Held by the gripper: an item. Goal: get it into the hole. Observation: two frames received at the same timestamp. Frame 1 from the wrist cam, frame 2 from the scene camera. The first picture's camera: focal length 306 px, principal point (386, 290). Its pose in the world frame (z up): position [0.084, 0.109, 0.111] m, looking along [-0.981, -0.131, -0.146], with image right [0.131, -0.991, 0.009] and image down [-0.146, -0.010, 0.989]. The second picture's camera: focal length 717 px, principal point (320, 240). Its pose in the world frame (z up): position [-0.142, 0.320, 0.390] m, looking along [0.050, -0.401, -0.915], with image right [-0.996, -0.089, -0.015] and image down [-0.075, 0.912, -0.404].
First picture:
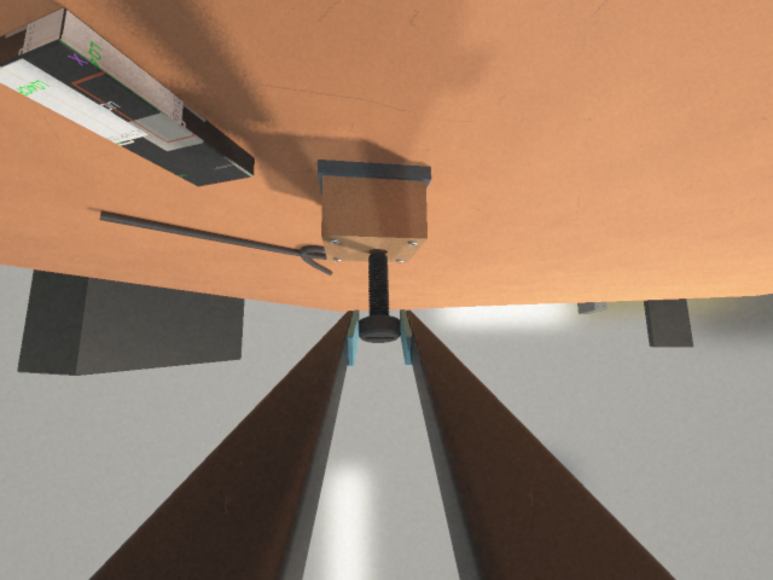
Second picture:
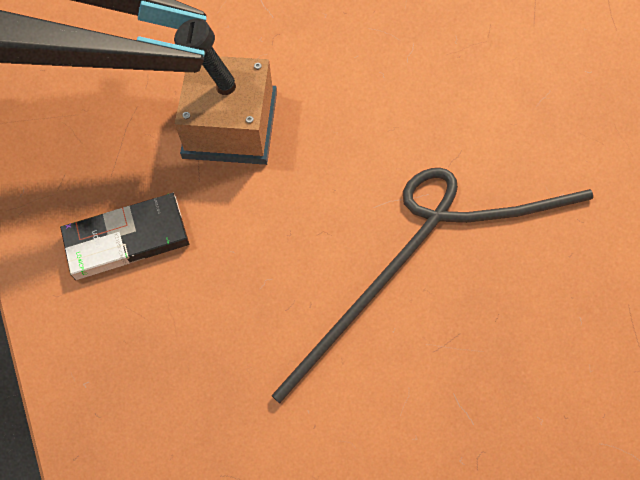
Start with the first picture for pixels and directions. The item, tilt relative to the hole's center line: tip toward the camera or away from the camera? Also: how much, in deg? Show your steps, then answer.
If it were straight, the item would be seen about 75° from end-on
It's seen about 59° from end-on
Its tail end leans 75 - 59 = 16° toward the camera, so its tip points away from the camera
=> Away, 16°
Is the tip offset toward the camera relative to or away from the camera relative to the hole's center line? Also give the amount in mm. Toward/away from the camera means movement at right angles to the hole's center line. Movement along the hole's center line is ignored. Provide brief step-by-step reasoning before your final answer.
The first picture: tip at (378, 256), hole at (377, 252)
The second picture: tip at (226, 83), hole at (225, 86)
Let g be the gap along the axis, d the offset away from the first picture's camera, and s the offset to the right in the first picture
s ≈ 0.5 mm
In the first picture it looks 2.5 mm out along the axis: 0.96 g + 0.27 d = 2.5
In the second picture it looks 0.9 mm across the axis (right is positive): 0.98 d + 0.22 s = 0.9
Solving: g = 2.4 mm, d = 0.8 mm
=> Away, 0.8 mm
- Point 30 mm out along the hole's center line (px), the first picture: (377, 311)
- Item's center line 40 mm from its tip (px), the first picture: (379, 333)
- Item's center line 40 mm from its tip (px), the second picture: (192, 35)
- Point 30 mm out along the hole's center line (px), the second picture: (217, 50)
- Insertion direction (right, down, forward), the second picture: [0.02, 0.40, 0.91]
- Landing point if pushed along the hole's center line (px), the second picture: (227, 85)
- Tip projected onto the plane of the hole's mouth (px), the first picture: (377, 252)
